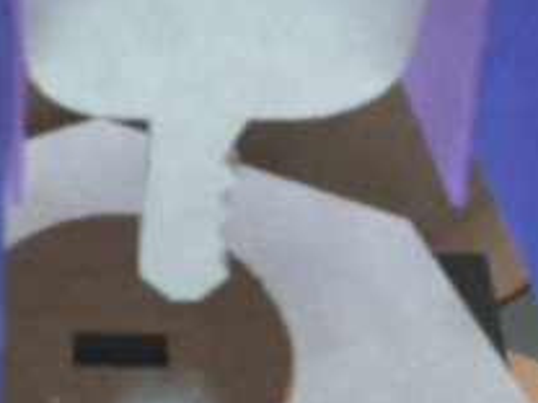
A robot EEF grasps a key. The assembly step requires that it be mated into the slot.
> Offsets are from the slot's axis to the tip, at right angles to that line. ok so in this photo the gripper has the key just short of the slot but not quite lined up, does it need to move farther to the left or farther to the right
farther to the left
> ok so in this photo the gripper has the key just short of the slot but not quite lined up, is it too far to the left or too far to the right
too far to the right
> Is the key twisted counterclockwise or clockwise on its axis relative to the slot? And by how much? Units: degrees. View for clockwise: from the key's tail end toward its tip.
counterclockwise, 1 degree
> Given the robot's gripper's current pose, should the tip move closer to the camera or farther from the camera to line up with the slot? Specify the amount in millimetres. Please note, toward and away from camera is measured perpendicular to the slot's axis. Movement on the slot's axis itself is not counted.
closer, 1 mm
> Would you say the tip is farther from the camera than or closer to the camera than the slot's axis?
farther
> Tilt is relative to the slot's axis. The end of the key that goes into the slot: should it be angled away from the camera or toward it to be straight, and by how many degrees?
Toward the camera, 2°
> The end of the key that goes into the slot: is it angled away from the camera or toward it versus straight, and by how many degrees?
Away from the camera, 2°
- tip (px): (184, 284)
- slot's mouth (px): (120, 350)
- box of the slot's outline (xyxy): [72, 332, 169, 368]
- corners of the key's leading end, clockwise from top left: (169, 269), (197, 269), (199, 299), (171, 299)
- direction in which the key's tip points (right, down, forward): [0.02, 0.65, 0.76]
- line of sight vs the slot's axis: 31 degrees
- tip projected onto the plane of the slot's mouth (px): (178, 343)
